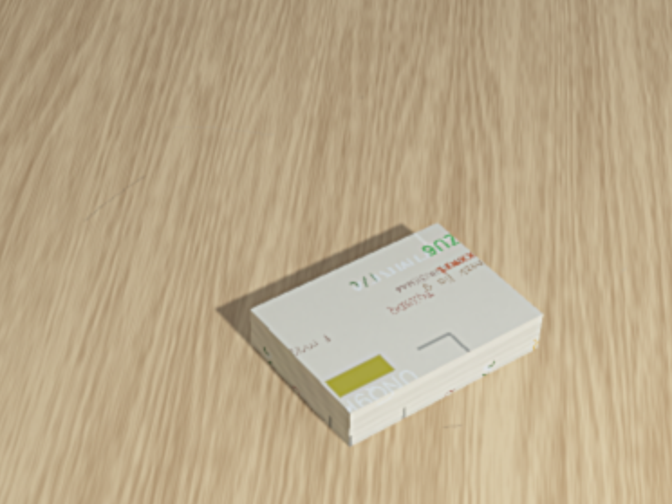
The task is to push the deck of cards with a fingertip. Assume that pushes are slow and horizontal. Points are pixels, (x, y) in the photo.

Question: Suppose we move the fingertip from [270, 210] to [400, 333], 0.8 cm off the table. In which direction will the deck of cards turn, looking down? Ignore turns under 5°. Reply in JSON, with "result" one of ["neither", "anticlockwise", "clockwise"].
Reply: {"result": "neither"}
